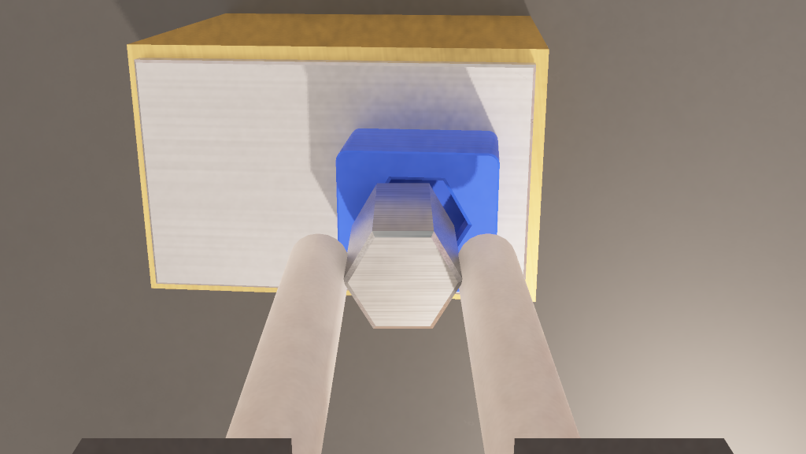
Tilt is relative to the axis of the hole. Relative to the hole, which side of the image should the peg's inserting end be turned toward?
Right
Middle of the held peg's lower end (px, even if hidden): (403,224)
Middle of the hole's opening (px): (416,223)
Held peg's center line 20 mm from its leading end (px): (403,257)
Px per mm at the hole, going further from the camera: 4.4
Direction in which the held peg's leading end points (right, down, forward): [0.00, -0.32, 0.95]
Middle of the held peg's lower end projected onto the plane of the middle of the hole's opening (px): (403,222)
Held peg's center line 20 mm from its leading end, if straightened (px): (393,257)
